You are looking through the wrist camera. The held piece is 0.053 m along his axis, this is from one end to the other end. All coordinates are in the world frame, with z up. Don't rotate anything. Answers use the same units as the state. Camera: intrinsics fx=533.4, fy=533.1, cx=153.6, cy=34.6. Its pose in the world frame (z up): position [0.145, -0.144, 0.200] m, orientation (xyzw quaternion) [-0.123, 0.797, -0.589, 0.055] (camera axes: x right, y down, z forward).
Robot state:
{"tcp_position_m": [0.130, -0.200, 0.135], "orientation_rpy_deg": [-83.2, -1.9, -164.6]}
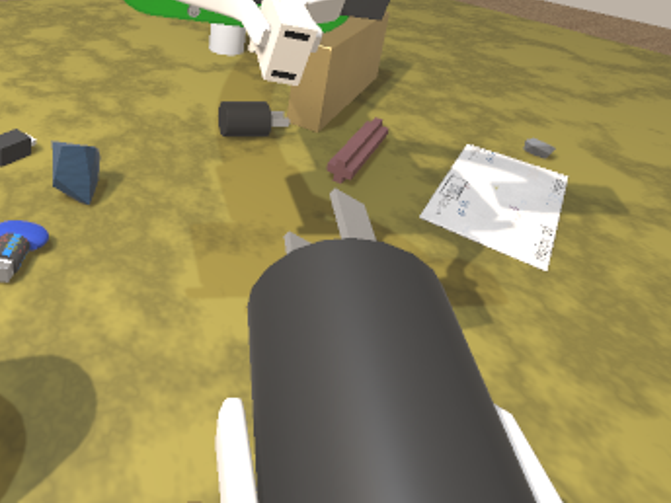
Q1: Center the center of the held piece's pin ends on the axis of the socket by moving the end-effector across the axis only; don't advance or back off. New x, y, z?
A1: [0.125, -0.201, 0.136]
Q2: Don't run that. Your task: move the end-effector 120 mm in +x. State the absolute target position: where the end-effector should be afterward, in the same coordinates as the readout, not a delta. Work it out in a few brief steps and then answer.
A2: Now at [0.130, -0.200, 0.135]
Move by [0.120, 0.000, 0.000]
x: 0.130 + 0.120 = 0.250
y: -0.200 + 0.000 = -0.200
z: 0.135 + 0.000 = 0.135
Answer: [0.250, -0.200, 0.135]
